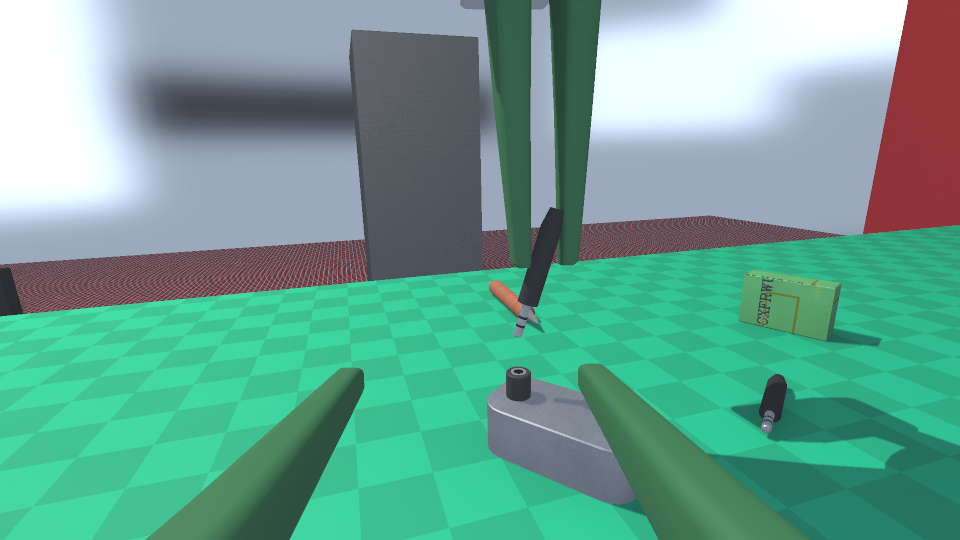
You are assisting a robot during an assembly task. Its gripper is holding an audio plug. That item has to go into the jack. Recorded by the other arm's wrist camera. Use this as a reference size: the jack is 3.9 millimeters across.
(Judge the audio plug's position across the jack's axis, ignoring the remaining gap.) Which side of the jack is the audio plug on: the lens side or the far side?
the far side
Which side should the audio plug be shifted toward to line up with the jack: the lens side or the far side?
the lens side
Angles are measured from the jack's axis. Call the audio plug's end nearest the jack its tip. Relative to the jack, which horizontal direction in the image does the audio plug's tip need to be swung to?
Right
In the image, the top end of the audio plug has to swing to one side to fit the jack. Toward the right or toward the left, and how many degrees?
Toward the left, 17°
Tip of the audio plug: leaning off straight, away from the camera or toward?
Toward
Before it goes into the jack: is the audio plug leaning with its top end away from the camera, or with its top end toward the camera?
away
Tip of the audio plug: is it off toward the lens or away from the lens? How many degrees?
Toward the lens, 4°
